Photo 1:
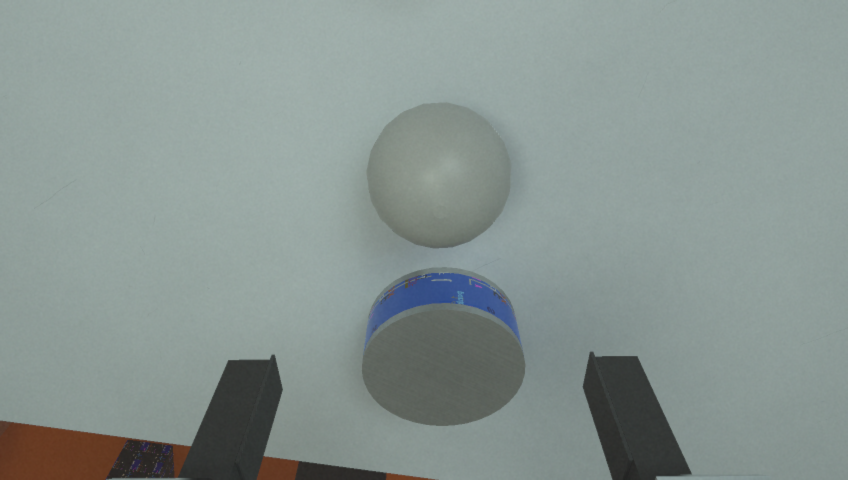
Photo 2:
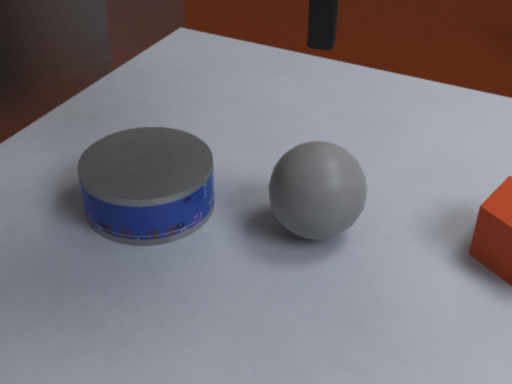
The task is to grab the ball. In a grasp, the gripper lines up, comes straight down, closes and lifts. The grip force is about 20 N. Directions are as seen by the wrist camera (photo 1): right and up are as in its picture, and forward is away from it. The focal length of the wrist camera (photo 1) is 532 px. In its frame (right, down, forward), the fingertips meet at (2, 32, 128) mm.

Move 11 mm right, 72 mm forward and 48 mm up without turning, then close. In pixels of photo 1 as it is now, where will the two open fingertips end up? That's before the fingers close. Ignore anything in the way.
(359, 196) and (556, 194)

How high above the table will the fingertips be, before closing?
53 mm

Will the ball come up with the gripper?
No.
